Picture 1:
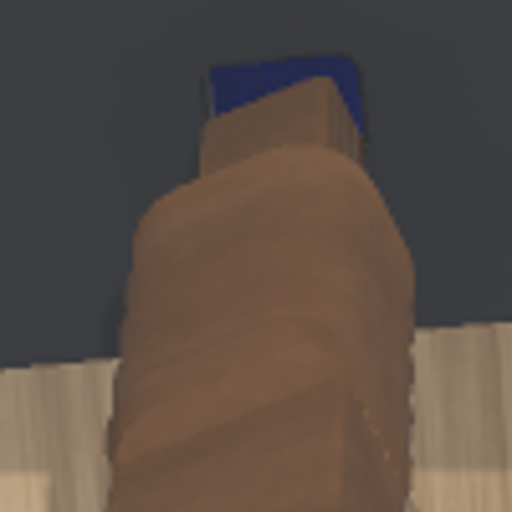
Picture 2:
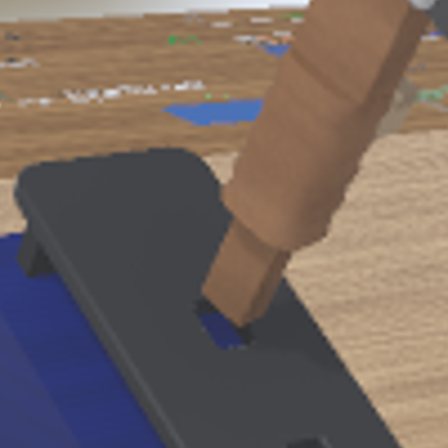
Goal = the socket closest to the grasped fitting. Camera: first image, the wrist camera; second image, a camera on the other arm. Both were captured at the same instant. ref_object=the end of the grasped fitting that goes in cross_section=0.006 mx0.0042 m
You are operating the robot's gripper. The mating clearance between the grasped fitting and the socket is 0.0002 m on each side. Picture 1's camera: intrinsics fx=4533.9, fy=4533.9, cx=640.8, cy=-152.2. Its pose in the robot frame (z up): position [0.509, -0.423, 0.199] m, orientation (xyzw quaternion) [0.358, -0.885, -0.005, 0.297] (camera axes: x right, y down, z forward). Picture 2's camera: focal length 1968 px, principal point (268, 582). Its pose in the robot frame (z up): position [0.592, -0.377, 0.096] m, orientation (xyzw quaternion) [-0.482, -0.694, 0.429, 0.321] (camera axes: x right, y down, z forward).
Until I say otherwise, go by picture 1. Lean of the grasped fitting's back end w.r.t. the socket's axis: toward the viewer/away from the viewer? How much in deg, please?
3° away
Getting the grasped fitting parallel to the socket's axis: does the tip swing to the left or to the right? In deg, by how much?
1° right
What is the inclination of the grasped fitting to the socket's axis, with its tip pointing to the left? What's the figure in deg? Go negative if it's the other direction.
1
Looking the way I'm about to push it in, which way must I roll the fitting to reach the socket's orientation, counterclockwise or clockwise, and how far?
Clockwise, 18°.
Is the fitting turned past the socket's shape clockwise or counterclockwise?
counterclockwise
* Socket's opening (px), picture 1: (285, 113)
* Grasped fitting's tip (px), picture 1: (284, 136)
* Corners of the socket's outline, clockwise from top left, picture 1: (203, 70), (354, 55), (366, 156), (216, 170)
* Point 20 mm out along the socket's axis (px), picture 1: (260, 302)
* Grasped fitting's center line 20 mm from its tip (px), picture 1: (267, 353)
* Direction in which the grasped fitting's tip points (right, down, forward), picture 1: [-0.04, -0.36, 0.93]
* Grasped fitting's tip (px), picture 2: (231, 303)
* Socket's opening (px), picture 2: (224, 322)
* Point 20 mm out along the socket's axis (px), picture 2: (286, 177)
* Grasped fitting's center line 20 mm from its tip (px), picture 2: (302, 153)
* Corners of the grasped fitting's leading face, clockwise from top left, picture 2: (198, 291), (224, 278), (265, 315), (239, 329)
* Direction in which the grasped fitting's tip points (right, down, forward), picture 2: [-0.35, 0.62, 0.70]
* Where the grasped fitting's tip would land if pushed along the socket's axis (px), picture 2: (224, 321)
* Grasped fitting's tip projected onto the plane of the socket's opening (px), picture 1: (287, 113)
